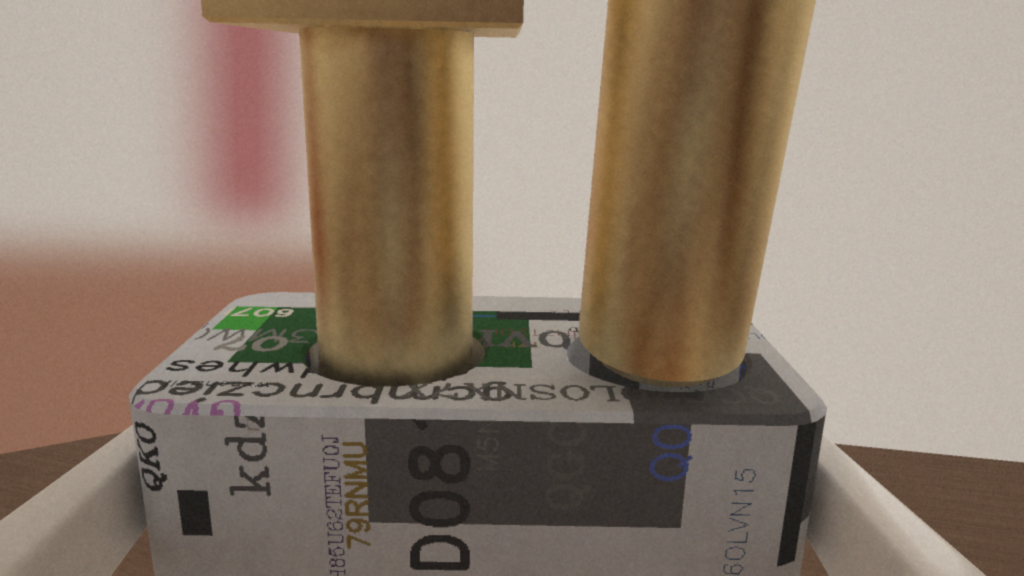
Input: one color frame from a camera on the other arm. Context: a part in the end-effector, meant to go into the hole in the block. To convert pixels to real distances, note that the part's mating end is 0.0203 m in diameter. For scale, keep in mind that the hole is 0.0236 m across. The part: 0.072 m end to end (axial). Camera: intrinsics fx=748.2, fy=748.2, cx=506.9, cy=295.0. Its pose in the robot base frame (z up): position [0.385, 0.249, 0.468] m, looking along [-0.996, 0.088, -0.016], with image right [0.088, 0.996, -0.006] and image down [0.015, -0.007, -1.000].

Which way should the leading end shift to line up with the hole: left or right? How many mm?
Left, 0.4 mm

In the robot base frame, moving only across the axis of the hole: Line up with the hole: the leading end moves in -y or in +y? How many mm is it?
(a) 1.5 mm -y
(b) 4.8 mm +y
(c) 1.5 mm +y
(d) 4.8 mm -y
c

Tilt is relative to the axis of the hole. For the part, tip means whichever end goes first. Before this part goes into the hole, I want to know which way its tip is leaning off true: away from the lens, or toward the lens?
Away from the lens

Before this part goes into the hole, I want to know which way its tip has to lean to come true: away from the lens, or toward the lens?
Toward the lens
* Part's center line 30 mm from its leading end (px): (693, 109)
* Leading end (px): (658, 351)

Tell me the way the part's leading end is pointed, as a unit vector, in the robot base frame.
[-0.42, -0.01, -0.91]

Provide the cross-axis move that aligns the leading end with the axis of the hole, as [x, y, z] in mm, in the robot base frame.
[-5.8, 1.5, 1.7]
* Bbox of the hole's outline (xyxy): [567, 323, 746, 389]
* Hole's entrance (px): (655, 352)
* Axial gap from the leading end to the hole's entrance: 2.5 mm
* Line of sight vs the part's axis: 61.4 degrees

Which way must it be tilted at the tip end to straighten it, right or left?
right

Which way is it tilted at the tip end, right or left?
left

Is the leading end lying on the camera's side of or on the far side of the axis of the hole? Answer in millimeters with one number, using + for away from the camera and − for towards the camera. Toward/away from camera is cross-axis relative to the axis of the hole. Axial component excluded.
-6.2
